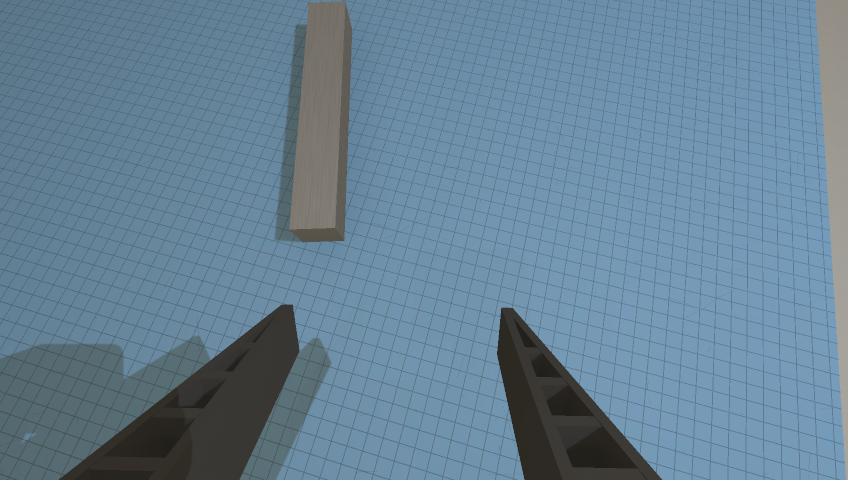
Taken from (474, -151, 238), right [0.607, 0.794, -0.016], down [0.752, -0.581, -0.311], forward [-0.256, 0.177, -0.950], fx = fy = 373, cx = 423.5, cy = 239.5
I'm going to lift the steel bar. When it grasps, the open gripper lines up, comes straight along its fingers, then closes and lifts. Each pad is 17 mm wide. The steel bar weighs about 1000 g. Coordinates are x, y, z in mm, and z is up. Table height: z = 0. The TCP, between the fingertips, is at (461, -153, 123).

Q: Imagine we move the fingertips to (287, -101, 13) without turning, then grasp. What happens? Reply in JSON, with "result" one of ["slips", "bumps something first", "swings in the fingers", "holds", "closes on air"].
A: {"result": "holds"}

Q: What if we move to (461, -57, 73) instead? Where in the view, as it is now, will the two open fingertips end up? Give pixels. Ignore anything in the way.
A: (505, 211) and (635, 212)

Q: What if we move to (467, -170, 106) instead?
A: (279, 379) and (462, 382)

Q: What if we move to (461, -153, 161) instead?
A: (234, 312) and (531, 317)

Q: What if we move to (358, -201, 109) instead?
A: (65, 193) and (220, 194)

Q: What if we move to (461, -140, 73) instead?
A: (361, 319) and (501, 321)

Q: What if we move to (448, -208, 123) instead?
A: (108, 411) and (321, 416)

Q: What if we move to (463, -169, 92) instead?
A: (292, 365) and (455, 368)
